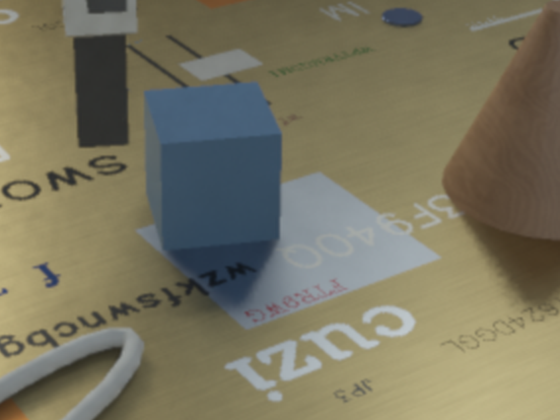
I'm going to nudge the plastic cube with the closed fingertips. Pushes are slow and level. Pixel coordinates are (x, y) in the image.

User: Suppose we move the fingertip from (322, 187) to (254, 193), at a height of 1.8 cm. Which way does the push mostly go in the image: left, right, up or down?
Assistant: left

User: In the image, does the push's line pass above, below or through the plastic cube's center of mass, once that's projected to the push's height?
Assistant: Below it

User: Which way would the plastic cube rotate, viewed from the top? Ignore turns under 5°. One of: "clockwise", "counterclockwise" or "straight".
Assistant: clockwise
